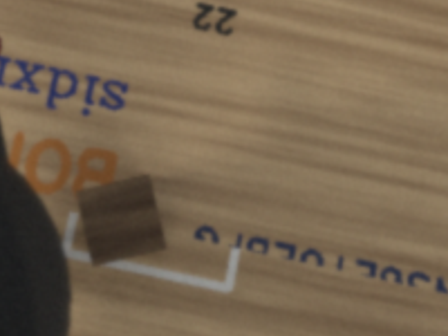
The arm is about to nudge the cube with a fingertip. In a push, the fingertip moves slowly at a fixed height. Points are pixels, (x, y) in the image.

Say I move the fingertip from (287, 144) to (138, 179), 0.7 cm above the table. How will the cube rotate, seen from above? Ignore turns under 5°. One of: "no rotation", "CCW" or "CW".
CCW

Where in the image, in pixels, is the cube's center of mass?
(121, 220)
